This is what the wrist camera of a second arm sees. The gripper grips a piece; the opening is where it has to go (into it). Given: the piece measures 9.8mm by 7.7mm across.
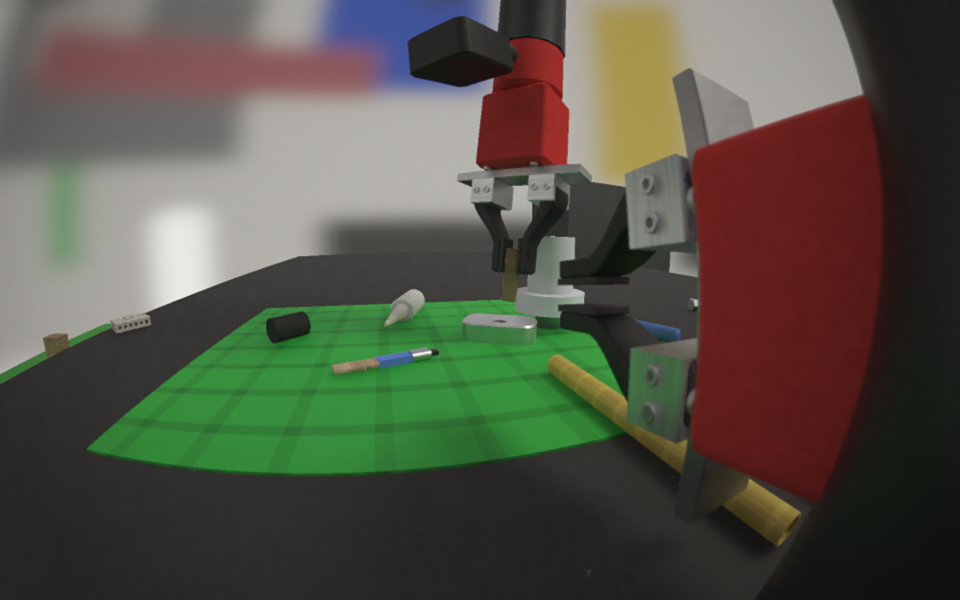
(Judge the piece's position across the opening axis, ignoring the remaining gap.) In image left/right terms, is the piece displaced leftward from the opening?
No

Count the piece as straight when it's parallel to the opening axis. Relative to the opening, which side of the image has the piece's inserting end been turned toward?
Left

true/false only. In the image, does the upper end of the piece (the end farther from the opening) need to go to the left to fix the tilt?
true
